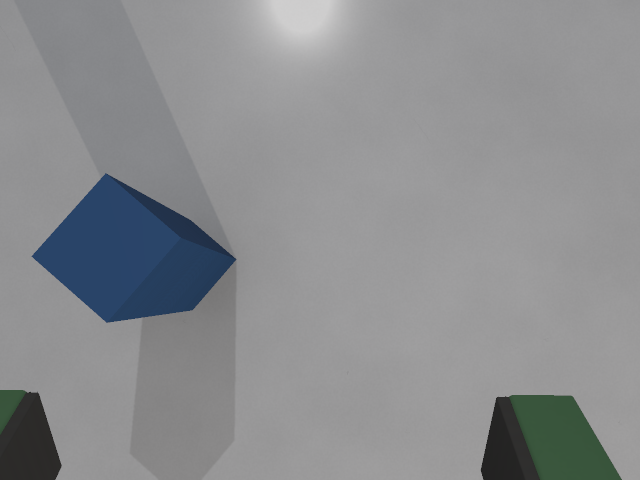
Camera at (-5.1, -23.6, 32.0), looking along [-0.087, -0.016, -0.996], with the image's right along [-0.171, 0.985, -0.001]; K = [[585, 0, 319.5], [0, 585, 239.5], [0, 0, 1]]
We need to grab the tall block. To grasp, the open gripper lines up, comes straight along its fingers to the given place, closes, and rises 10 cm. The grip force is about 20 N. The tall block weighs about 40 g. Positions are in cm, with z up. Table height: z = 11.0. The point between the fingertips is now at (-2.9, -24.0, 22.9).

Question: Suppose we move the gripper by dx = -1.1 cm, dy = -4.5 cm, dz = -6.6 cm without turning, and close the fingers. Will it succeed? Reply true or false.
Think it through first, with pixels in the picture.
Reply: Open fingertips: (10, 299) and (257, 302)
Their height above the table: 5.3 cm
Way in: clear.
The fingers overlap it by 1.8 cm from their tips.
They meet a corner or a slope.
That's too steep for friction to hold.
Answer: false
